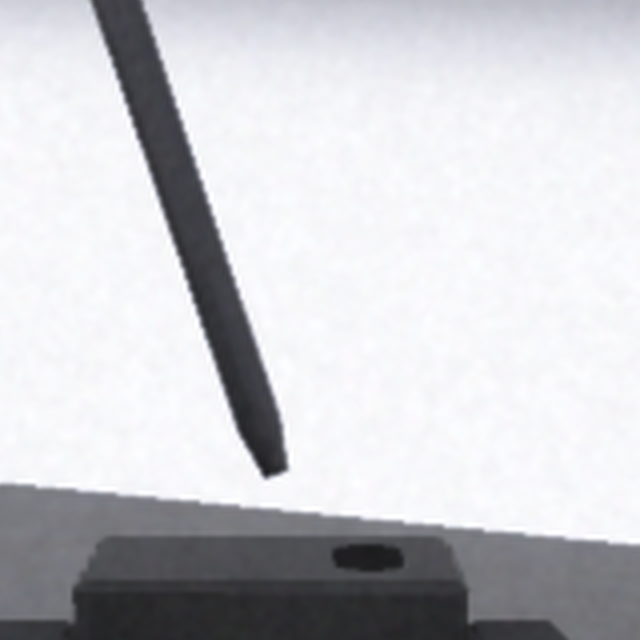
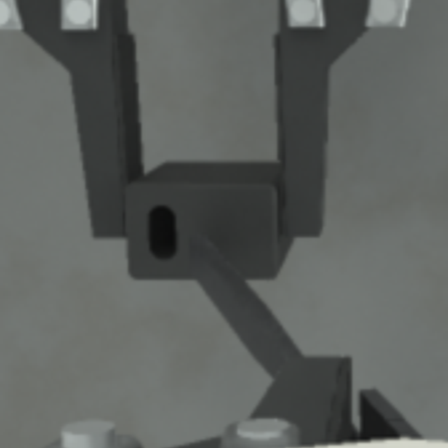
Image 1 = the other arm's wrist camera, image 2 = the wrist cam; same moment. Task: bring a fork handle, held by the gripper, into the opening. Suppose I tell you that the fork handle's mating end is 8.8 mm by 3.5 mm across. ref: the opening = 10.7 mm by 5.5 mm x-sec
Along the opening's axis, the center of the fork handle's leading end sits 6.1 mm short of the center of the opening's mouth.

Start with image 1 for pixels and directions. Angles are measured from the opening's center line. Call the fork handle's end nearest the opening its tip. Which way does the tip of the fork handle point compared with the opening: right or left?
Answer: Right
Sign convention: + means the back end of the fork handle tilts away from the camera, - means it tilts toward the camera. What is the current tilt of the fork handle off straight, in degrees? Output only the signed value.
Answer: +3
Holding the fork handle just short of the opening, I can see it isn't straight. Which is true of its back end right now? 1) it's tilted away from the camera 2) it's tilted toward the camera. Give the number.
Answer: 1
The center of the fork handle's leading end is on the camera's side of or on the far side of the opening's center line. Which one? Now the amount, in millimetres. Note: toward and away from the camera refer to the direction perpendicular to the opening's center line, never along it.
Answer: far side, 2.4 mm
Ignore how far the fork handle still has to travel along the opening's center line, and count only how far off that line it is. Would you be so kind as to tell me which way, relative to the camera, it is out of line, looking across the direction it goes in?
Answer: Away from the camera
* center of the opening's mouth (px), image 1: (368, 557)
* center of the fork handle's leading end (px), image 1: (276, 473)
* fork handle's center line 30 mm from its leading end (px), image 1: (148, 93)
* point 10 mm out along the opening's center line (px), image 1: (369, 428)
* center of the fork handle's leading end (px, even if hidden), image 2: (195, 251)
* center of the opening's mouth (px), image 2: (162, 232)
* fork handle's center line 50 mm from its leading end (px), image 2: (254, 324)
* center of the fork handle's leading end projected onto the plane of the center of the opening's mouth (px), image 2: (200, 245)
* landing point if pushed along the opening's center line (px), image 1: (276, 550)
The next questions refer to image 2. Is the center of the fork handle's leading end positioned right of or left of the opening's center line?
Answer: right
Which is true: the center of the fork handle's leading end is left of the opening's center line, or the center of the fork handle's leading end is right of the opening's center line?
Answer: right
